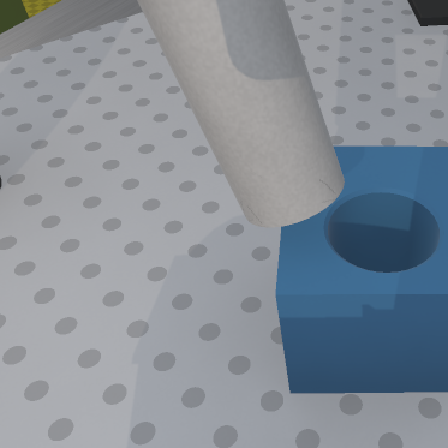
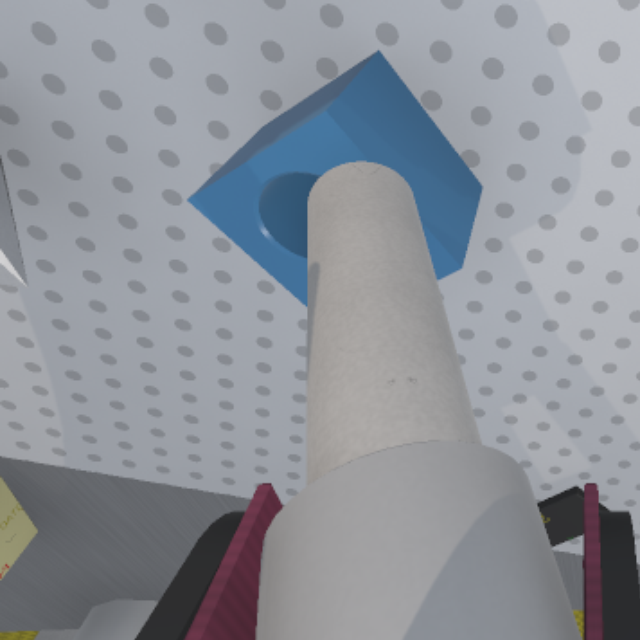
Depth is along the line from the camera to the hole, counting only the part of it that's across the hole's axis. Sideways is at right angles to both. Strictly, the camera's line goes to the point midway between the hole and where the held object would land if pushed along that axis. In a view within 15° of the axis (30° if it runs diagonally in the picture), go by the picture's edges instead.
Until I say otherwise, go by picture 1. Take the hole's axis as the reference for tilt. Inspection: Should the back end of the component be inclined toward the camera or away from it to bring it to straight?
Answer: The back end should be inclined 10° toward the camera.

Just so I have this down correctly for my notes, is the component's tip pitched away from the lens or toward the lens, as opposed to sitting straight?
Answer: Toward

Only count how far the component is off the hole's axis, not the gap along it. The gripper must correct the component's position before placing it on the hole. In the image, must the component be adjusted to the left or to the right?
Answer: To the right

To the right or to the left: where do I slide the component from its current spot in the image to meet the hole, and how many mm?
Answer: To the right, 18.4 mm

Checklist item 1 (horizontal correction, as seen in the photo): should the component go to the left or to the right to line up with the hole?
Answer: Right

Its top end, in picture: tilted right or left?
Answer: left

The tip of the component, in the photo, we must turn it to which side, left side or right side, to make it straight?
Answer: left
